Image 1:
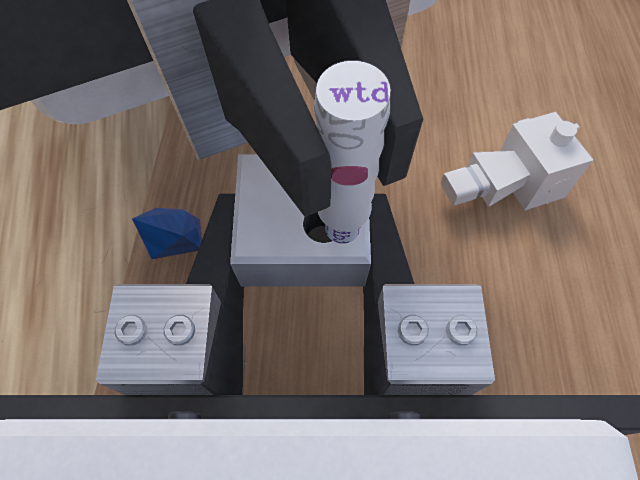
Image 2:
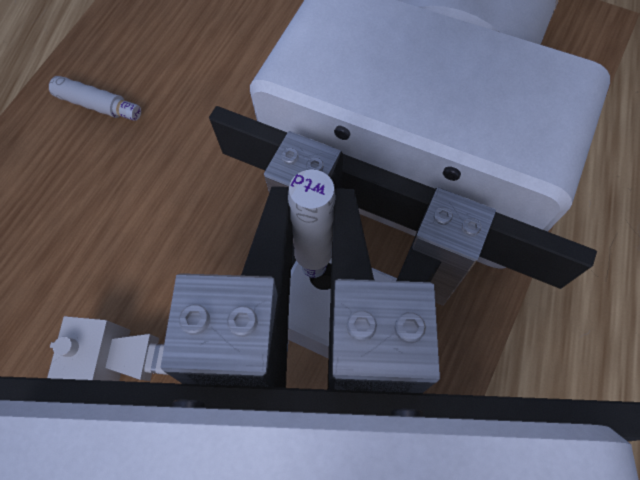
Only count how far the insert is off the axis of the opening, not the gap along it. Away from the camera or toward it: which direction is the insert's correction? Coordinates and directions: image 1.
Away from the camera.

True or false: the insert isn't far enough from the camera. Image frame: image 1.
True

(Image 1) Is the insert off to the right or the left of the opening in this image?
The right
